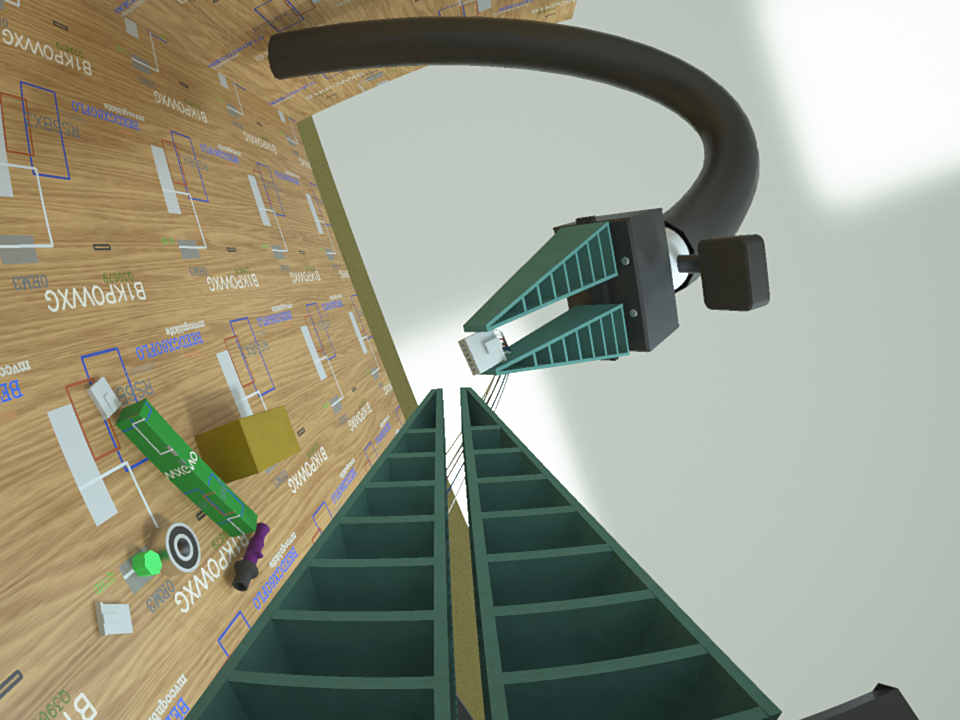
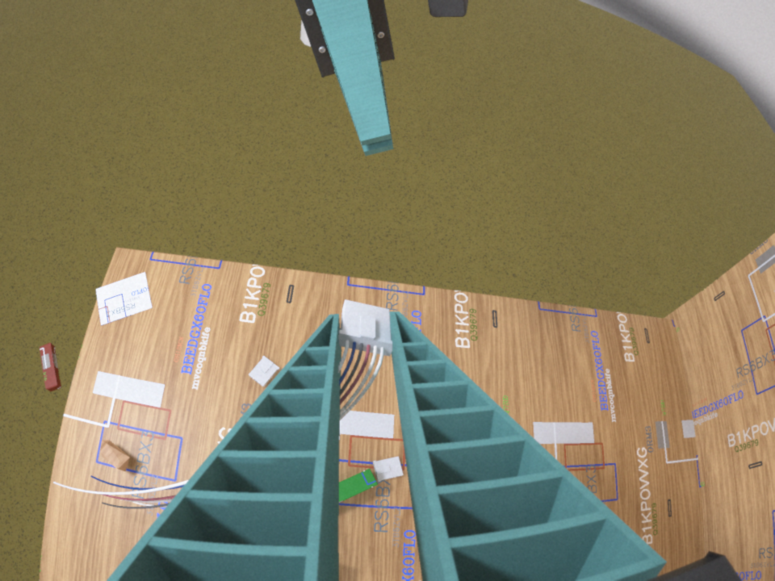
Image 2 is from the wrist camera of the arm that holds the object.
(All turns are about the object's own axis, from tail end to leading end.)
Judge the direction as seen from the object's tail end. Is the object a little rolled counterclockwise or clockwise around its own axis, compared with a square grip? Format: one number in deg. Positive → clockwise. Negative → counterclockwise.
16

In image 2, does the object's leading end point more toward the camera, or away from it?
Away

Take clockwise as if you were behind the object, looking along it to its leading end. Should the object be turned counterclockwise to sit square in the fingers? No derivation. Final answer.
Yes

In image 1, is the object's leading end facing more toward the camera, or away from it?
Toward
